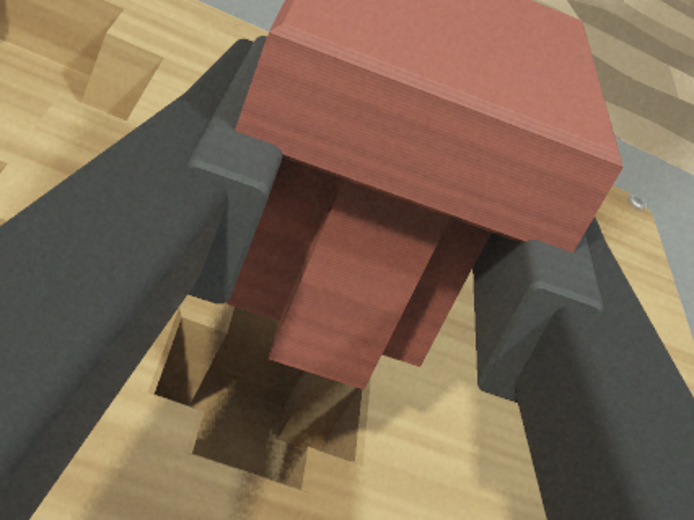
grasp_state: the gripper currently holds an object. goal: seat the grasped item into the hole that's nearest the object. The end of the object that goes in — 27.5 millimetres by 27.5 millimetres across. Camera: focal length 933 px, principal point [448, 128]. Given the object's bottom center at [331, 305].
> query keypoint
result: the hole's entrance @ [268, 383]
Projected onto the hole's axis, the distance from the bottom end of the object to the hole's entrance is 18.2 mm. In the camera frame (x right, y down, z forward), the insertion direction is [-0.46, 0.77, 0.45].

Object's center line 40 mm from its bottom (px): [439, 64]
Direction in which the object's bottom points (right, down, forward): [-0.38, 0.81, 0.45]
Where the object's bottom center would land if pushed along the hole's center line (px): [282, 388]

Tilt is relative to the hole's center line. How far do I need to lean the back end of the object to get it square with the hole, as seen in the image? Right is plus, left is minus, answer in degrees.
5°

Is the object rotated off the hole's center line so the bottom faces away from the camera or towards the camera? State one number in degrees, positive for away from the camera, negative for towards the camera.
0

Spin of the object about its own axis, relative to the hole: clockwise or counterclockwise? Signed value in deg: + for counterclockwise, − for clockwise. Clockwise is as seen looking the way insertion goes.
-2

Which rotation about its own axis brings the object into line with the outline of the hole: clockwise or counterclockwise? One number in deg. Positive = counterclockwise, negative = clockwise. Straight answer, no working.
2

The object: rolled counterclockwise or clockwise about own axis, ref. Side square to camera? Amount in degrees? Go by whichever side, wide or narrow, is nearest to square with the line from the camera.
Counterclockwise, 8°
